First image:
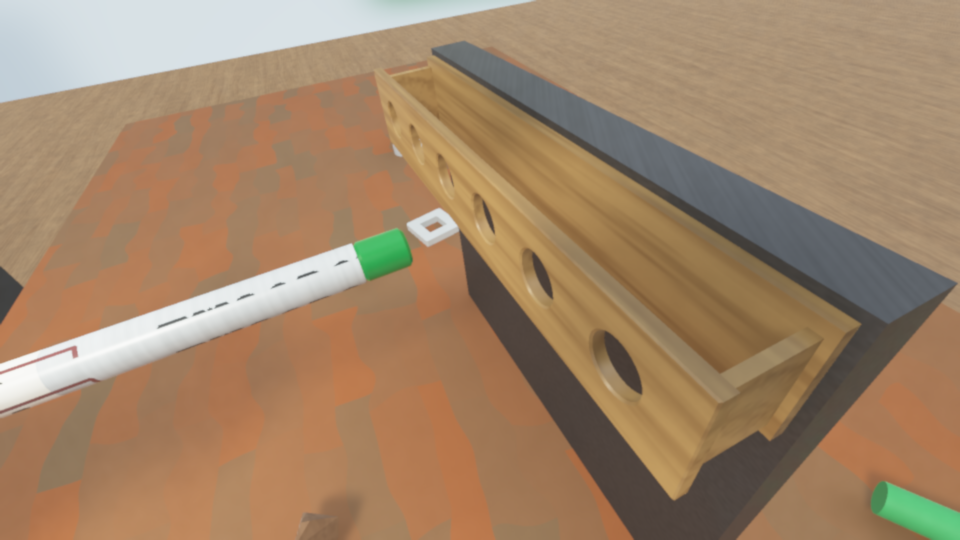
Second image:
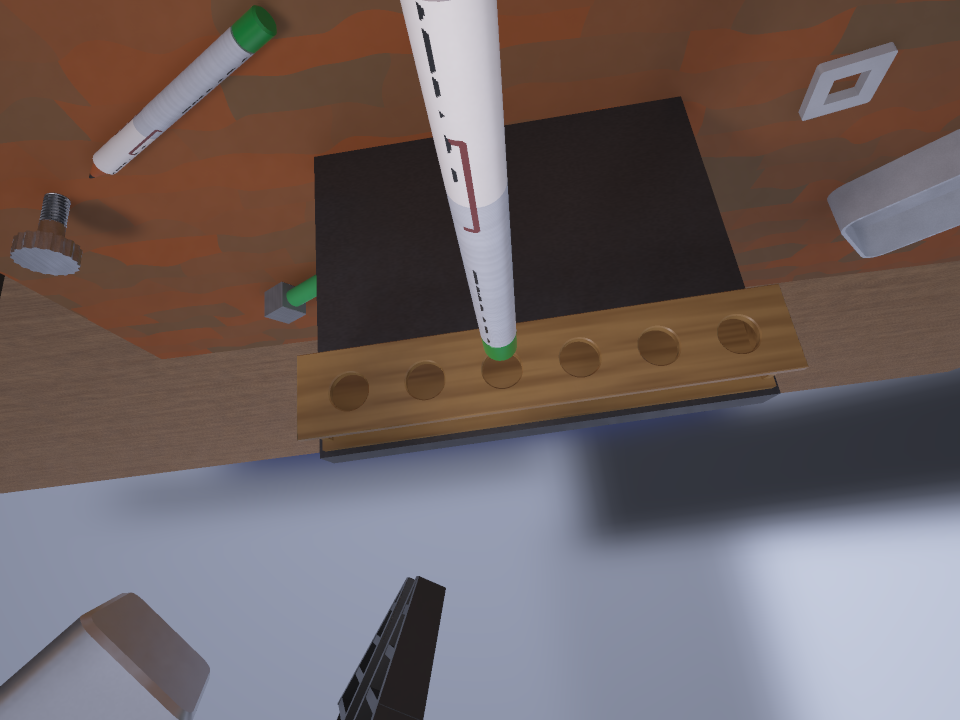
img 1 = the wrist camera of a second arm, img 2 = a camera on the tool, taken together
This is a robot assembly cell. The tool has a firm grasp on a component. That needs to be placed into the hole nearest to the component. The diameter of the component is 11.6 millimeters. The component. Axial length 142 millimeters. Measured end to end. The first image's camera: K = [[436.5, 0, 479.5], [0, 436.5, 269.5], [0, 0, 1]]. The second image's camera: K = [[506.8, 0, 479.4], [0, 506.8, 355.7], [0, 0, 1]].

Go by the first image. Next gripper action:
It's lined up and straight, so guide it straight in.
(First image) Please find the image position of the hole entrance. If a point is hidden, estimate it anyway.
[482, 219]
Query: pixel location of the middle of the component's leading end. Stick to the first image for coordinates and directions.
[406, 246]
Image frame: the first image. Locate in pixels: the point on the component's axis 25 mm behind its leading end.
[320, 276]
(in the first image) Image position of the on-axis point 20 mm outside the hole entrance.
[420, 240]
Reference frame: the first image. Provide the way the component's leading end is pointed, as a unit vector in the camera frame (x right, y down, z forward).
[0.90, -0.35, 0.27]
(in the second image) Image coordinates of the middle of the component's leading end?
[500, 345]
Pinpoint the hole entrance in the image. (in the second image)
[502, 368]
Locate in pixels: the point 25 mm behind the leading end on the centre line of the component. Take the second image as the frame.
[496, 317]
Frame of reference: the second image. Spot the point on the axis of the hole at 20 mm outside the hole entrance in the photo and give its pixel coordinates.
[499, 351]
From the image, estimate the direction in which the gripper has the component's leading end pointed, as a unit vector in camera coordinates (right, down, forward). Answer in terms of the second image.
[0.09, 0.33, 0.94]
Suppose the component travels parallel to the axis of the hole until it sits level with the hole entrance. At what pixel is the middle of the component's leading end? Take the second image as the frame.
[503, 367]
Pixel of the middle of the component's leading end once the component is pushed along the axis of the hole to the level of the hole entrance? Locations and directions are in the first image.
[482, 219]
